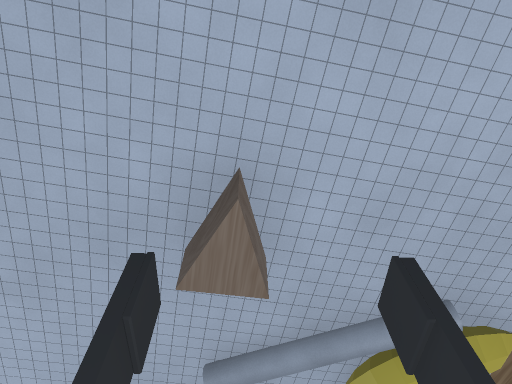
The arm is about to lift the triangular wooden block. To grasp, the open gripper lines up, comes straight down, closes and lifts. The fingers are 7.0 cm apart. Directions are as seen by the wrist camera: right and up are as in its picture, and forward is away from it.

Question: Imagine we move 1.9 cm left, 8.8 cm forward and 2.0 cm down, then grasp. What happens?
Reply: It's held firmly, and lifts cleanly.

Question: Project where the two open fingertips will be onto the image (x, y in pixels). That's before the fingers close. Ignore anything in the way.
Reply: (168, 275) and (293, 276)
